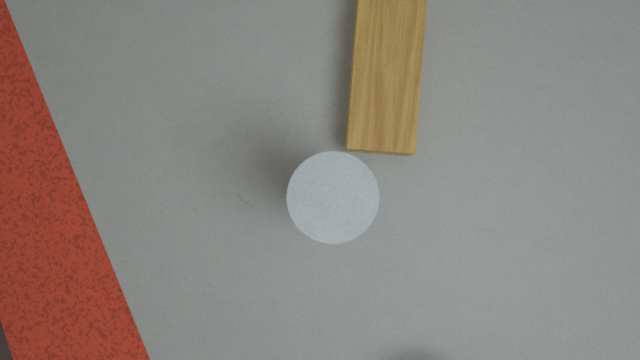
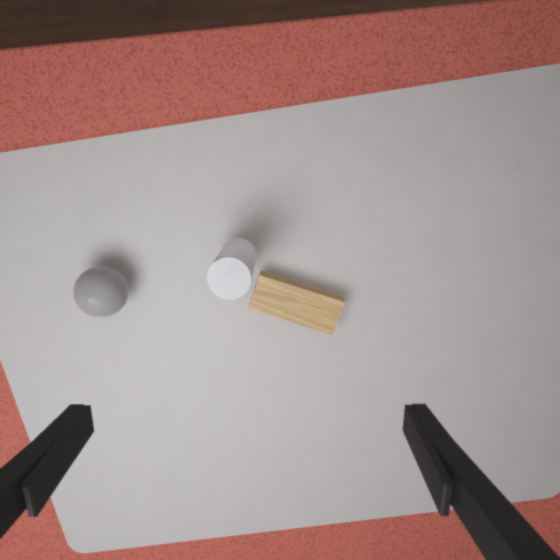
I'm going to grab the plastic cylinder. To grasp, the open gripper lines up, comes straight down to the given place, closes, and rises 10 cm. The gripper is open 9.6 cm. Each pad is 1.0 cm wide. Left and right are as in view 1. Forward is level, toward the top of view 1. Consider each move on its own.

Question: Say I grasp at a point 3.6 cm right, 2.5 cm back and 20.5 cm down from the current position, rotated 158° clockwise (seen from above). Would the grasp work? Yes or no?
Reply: No

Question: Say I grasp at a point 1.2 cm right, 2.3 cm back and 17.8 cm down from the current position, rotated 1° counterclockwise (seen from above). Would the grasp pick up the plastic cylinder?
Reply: Yes.
